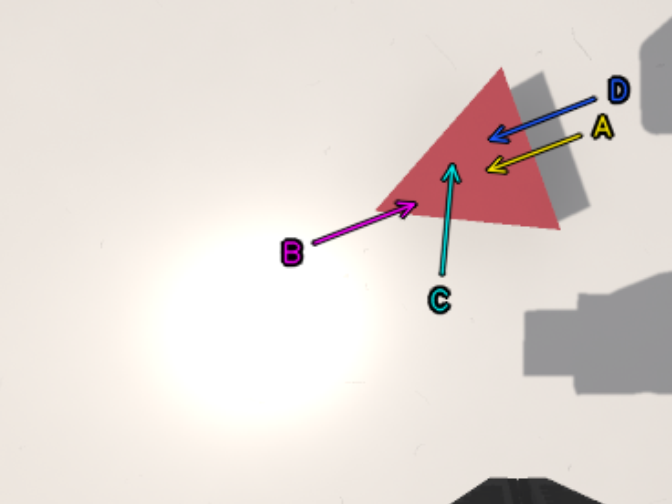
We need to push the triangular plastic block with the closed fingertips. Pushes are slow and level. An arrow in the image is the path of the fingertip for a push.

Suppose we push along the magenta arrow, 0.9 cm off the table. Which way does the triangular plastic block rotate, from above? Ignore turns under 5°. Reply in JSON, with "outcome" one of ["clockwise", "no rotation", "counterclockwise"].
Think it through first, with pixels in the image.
The push goes from [314, 243] to [413, 204].
In the image, it goes mostly right.
The center of mass is at [478, 175].
The push's line passes through the center of mass.
Pushing right, through the center of mass, slides it with almost no turn.
Answer: {"outcome": "no rotation"}
